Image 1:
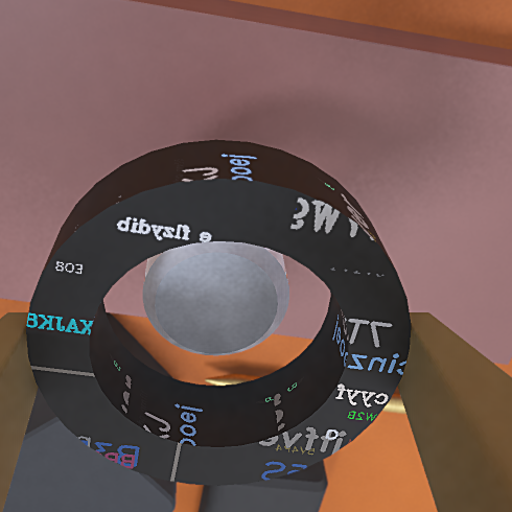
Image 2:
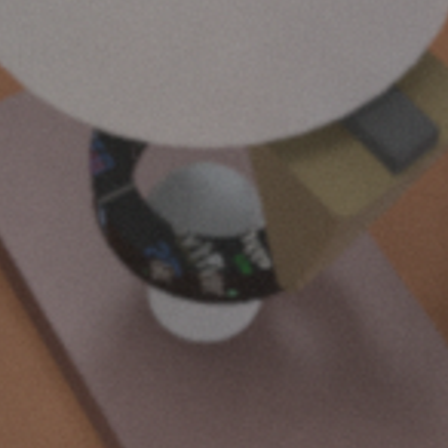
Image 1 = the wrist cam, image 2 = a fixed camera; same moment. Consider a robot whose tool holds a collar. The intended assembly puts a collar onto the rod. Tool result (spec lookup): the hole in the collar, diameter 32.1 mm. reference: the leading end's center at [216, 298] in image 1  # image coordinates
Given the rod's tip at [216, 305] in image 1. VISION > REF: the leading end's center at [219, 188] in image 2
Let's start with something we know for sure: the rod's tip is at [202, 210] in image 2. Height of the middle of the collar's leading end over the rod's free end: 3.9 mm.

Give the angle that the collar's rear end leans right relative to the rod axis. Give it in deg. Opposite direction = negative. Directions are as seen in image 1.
0
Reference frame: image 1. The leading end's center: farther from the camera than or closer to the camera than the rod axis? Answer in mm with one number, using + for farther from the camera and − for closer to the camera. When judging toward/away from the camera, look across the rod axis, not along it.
-4
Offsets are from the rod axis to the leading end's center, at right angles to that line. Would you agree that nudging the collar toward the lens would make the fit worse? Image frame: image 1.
Yes
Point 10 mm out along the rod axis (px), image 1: [217, 347]
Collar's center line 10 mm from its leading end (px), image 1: [218, 342]
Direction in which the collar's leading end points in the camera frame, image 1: [-0.01, -0.48, 0.88]
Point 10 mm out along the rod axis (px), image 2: [202, 185]
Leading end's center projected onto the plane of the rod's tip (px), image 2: [219, 198]
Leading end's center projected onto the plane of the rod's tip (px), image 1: [216, 283]
